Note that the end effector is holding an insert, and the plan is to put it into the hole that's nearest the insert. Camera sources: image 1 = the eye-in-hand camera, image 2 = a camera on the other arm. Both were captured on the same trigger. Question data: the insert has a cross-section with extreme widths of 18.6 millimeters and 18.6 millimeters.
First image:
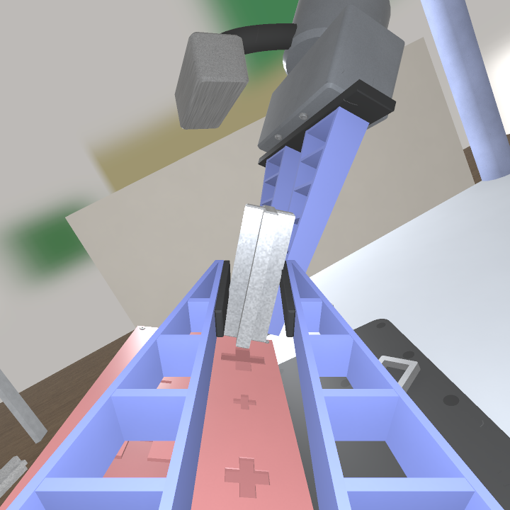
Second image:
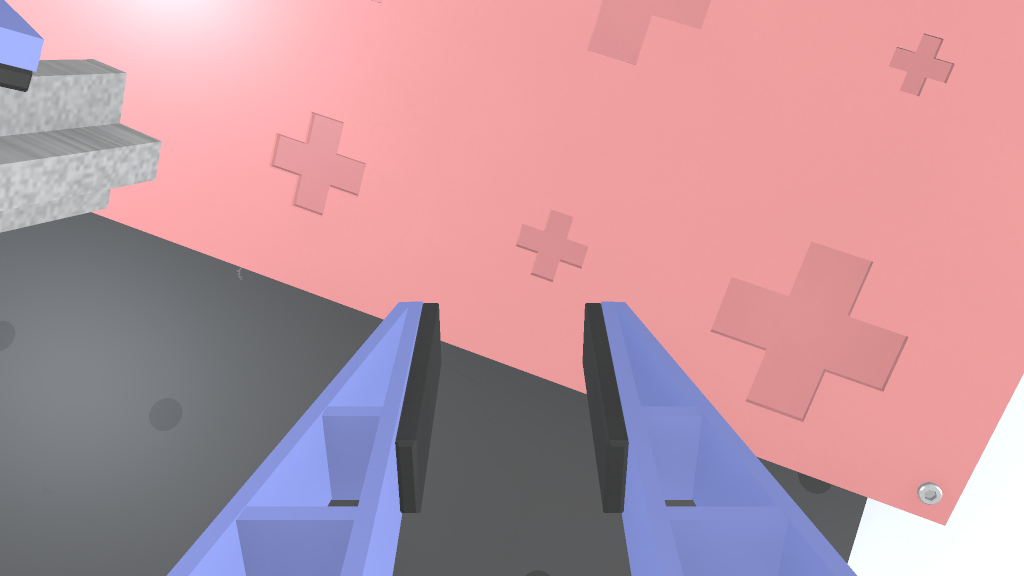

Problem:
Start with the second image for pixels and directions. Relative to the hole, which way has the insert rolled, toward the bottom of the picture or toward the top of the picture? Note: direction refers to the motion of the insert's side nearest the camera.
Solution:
down
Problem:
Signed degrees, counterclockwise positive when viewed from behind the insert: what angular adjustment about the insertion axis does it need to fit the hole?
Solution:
+2
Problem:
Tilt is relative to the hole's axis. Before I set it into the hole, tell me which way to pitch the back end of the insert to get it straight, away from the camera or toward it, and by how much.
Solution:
Toward the camera by 6°
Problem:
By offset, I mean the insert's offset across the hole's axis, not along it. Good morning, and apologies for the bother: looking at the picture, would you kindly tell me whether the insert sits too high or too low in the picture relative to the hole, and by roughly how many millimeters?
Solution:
Too high, by 10.4 mm
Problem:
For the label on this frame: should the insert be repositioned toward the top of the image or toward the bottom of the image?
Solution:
Bottom
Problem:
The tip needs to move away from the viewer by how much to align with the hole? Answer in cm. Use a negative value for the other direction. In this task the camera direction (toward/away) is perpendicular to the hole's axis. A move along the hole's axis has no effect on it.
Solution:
0.45
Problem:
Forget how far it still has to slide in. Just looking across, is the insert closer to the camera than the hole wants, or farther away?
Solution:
closer
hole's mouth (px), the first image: (247, 476)
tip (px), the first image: (242, 336)
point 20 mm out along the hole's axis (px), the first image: (253, 438)
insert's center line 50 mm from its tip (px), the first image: (268, 218)
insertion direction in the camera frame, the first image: [-0.14, 0.97, 0.18]
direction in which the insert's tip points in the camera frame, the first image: [-0.20, 0.94, 0.26]
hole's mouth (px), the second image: (316, 165)
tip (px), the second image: (104, 135)
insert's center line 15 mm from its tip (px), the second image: (6, 147)
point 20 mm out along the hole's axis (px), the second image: (270, 176)
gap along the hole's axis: 6.79 cm
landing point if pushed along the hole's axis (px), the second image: (325, 111)
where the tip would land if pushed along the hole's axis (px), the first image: (222, 475)
